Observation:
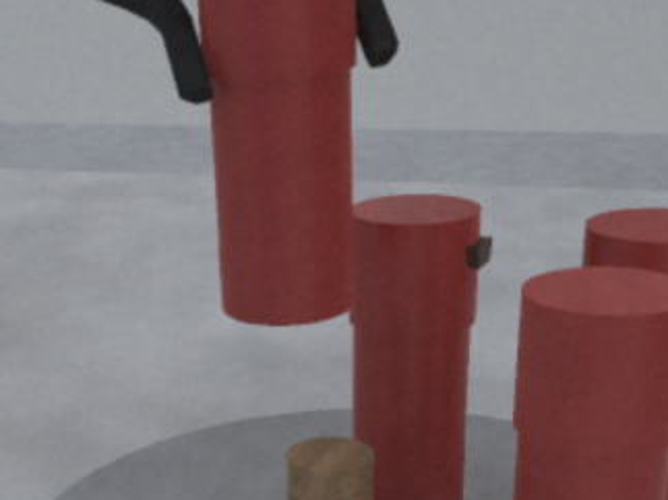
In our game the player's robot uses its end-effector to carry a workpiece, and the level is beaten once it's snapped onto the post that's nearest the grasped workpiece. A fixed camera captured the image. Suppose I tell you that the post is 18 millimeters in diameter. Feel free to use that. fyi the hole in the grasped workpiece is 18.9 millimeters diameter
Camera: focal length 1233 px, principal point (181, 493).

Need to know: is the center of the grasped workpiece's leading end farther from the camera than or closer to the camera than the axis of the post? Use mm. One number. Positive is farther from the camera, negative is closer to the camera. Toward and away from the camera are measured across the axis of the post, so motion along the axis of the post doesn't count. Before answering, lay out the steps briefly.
Leading end at (288, 305), post at (330, 453)
Gap along the axis ≈ 28.6 mm
Pushed straight on, it lands at (290, 433)
Its miss has a component of 21.4 px farther from the camera
Scale that way ≈ 1.9 px/mm
Offset = 21.4 / 1.9 = 11.3 mm
Answer: 11.3
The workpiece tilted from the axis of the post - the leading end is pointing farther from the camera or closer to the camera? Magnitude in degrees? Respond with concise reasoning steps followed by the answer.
If it were straight, the workpiece would be seen about 73° from end-on
It's seen about 72° from end-on
Its rear end leans 73 - 72 = 1° closer to the camera, so its leading end points farther from the camera
Answer: Farther, 1 degree
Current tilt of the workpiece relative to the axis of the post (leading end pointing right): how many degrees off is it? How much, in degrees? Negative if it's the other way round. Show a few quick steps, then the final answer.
Leading end at (288, 305)
50 mm back along its center line: (278, 49)
If it were straight, that would be at (283, 48)
The difference has a component of 5.1 px left
At about 5.34 px/mm, that's 5.1 / 5.34 = 1.0 mm
Its rear end leans asin(1.0 / 50) = 1° that way, so its leading end points right
Answer: 1
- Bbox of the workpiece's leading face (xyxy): [222, 285, 355, 326]
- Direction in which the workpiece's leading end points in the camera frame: [0.07, 0.89, 0.44]
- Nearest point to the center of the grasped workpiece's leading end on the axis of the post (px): (329, 321)
